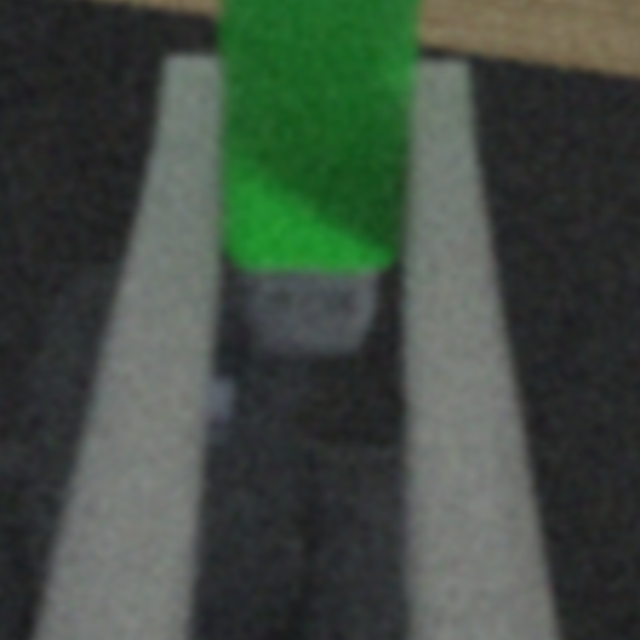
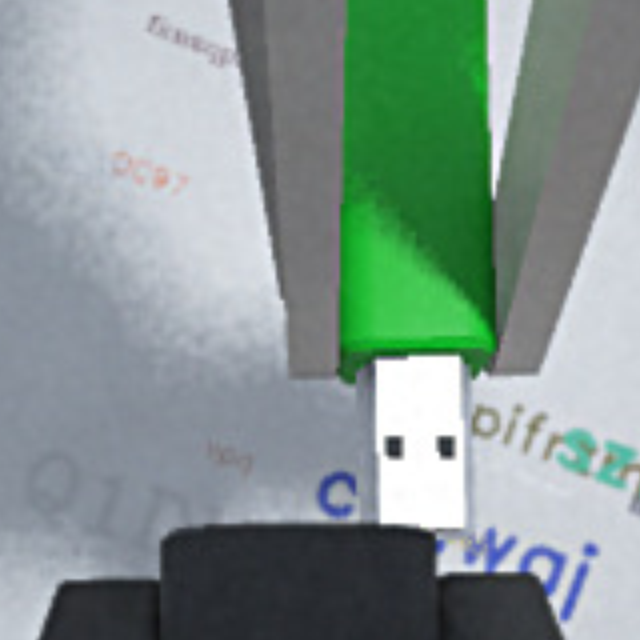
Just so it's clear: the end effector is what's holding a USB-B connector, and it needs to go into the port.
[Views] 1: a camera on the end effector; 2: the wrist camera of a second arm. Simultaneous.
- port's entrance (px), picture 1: [177, 390]
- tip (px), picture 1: [309, 299]
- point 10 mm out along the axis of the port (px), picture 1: [175, 296]
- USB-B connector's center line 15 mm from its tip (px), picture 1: [314, 155]
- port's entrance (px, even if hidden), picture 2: [305, 541]
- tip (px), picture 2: [417, 536]
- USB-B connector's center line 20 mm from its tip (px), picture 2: [410, 258]
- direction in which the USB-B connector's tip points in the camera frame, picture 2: [0.02, 1.00, -0.07]
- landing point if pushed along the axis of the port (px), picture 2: [417, 547]
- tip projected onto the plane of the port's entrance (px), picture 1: [309, 306]

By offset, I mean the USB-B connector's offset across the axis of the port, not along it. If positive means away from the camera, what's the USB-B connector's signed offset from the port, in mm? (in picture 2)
+6.0 mm

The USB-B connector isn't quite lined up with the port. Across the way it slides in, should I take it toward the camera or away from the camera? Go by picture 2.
toward

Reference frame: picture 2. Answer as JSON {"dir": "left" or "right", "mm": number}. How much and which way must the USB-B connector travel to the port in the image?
{"dir": "left", "mm": 7.6}

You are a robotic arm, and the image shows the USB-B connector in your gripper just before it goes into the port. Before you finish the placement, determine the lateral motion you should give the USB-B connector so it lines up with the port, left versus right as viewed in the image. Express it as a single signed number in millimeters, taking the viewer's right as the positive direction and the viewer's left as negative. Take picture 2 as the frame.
-7.6 mm

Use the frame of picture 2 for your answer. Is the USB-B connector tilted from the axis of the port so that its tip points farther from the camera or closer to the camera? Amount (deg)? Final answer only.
0°

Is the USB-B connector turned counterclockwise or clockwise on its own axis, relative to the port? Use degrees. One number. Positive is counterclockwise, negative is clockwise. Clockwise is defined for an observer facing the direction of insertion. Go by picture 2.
0

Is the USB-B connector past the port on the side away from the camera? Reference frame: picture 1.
Yes

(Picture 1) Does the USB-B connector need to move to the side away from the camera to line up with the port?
No
